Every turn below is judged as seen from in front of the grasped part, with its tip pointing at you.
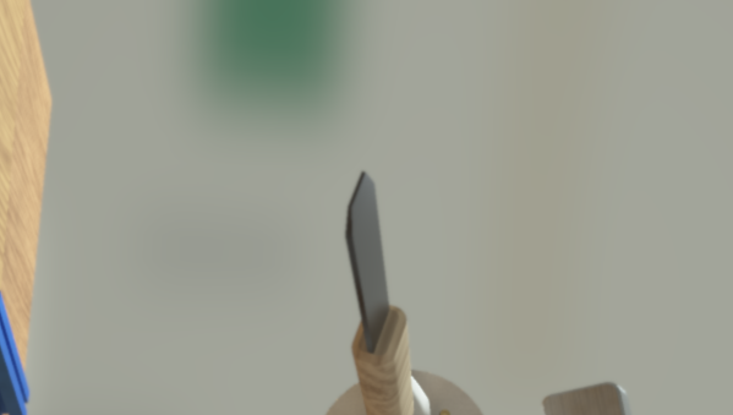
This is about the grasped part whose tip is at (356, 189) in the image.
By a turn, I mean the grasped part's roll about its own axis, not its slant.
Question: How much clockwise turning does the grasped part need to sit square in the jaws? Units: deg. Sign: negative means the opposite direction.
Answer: -23

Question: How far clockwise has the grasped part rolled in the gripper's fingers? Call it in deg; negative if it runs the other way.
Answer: 23
